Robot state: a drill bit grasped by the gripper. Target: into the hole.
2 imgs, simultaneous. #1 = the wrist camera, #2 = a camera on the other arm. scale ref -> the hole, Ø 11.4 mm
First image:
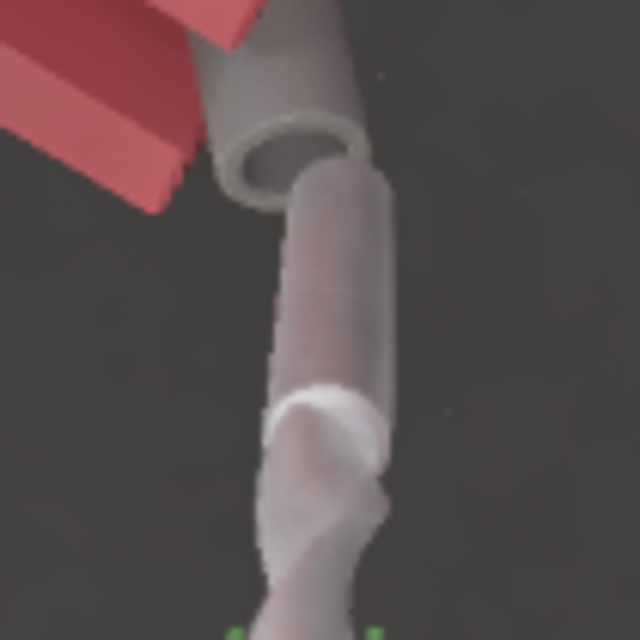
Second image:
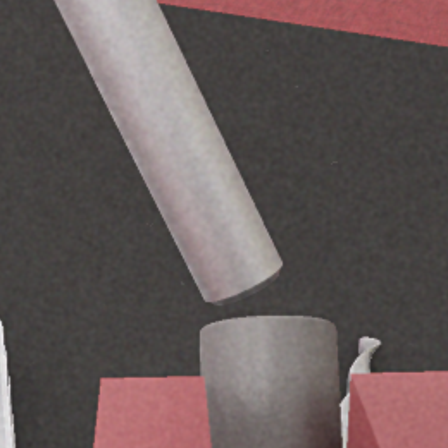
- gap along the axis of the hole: 5.8 mm
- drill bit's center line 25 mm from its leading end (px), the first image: (335, 314)
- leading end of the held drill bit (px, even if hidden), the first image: (342, 202)
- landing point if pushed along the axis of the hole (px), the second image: (248, 332)
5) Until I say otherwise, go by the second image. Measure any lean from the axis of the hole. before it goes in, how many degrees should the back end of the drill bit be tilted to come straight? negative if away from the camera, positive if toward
-26°
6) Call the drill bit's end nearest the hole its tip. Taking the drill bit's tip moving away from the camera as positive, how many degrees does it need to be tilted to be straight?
-26°
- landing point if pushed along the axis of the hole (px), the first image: (331, 156)
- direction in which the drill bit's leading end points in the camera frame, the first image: [0.00, -0.64, 0.77]
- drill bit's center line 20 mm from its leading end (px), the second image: (178, 149)
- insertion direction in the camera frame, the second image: [0.02, 0.98, -0.22]
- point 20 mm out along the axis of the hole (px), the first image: (331, 329)
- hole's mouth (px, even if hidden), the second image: (267, 327)
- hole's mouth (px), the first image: (295, 166)
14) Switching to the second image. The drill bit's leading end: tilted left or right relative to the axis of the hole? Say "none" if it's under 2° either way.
right
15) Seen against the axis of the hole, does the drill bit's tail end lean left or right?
left
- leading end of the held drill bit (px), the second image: (246, 288)
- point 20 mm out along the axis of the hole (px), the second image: (260, 175)
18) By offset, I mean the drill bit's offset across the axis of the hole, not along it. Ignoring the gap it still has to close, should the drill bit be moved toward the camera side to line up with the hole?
Yes
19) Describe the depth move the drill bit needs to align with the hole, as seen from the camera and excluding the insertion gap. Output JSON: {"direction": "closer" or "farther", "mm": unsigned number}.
{"direction": "closer", "mm": 3.2}
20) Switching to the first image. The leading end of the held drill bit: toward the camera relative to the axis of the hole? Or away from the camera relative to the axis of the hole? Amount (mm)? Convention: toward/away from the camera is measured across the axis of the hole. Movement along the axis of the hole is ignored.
toward, 0.3 mm
